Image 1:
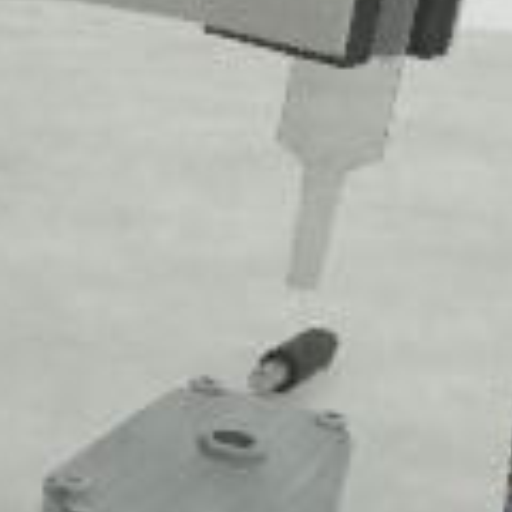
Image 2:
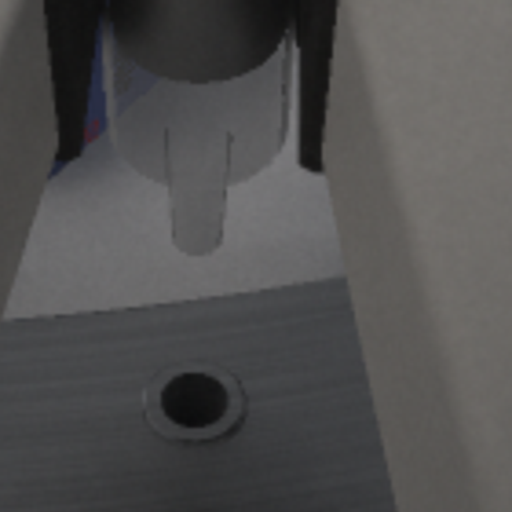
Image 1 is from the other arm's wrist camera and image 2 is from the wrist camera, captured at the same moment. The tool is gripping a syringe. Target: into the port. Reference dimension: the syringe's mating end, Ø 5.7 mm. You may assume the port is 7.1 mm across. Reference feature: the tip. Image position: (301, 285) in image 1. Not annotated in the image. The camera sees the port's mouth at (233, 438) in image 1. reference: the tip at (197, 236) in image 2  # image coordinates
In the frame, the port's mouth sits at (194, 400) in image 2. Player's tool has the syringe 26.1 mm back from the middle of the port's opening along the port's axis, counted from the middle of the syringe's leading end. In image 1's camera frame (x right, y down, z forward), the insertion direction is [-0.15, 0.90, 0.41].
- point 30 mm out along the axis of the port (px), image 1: (270, 247)
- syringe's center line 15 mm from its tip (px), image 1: (322, 184)
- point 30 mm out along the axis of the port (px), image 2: (194, 271)
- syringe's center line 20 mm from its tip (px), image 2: (197, 121)
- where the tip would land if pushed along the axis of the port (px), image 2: (197, 351)
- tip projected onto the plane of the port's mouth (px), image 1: (267, 451)

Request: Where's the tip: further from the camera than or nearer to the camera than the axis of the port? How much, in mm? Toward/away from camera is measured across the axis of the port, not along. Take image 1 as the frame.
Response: 3.0 mm nearer

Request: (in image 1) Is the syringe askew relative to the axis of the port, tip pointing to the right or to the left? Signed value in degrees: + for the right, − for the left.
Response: 0

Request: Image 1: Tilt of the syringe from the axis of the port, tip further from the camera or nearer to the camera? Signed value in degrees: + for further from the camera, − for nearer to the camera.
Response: 0
